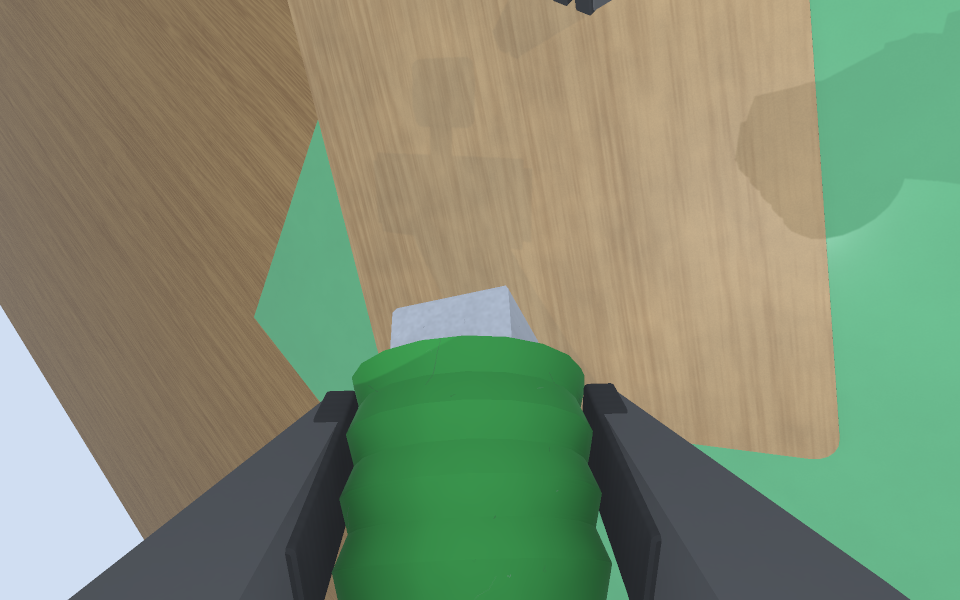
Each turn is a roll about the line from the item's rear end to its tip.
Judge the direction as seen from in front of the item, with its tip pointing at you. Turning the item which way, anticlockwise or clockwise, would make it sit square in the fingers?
Anticlockwise
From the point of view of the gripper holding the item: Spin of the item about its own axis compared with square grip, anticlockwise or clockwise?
Anticlockwise
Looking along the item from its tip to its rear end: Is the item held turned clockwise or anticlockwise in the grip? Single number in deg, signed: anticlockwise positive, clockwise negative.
-19
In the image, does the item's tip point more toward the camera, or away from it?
Away
